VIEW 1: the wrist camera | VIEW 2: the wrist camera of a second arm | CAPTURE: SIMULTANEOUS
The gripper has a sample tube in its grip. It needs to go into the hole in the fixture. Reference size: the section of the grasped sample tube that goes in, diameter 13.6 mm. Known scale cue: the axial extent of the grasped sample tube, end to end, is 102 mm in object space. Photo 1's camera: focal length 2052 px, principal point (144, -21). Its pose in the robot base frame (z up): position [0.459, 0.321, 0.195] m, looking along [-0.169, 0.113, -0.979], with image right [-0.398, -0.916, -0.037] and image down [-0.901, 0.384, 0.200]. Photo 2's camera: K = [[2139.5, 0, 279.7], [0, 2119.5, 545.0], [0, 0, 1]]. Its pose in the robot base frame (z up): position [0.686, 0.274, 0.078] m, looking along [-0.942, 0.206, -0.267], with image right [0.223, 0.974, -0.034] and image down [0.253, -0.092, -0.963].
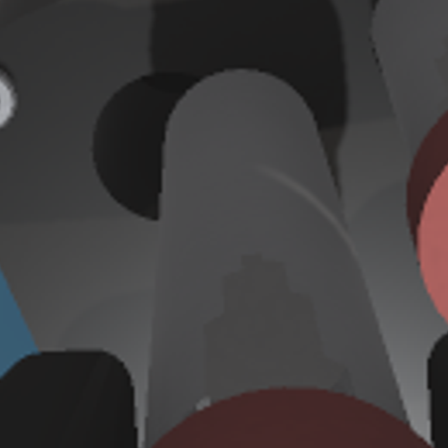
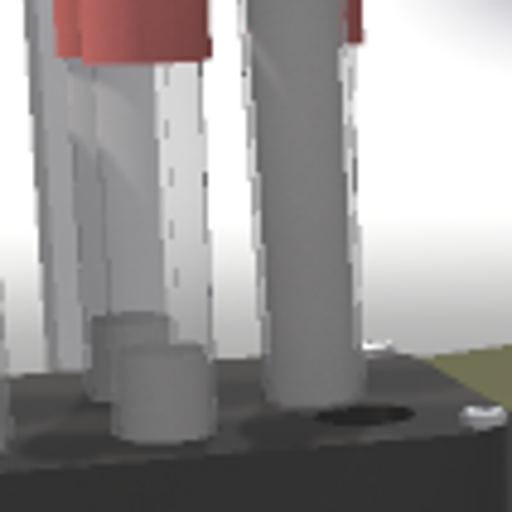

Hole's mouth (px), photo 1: (170, 147)
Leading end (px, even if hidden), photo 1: (241, 143)
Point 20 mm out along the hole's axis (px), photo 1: (163, 217)
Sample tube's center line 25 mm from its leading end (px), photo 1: (248, 207)
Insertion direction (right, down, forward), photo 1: [0.04, -0.20, 0.98]
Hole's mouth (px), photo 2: (364, 414)
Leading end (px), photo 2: (315, 400)
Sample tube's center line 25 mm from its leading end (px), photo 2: (304, 217)
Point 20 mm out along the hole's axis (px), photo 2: (360, 267)
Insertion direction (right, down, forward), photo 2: [0.03, 0.96, 0.27]
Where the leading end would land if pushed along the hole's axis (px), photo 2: (316, 416)
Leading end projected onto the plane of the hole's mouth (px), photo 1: (241, 136)
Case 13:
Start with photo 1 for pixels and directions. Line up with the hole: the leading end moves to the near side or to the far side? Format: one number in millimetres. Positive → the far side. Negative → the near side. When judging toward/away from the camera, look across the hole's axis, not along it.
1.3
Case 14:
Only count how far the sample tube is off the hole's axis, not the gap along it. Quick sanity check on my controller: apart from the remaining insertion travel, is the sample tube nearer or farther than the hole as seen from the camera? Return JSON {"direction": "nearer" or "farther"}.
{"direction": "nearer"}
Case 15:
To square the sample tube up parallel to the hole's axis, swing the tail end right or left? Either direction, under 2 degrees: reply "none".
none
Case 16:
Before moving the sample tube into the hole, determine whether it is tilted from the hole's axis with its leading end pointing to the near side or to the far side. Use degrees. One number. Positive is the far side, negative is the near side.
5
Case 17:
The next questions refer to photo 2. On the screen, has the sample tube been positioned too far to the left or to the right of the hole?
It has been positioned too far to the left.
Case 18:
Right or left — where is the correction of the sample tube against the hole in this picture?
Right
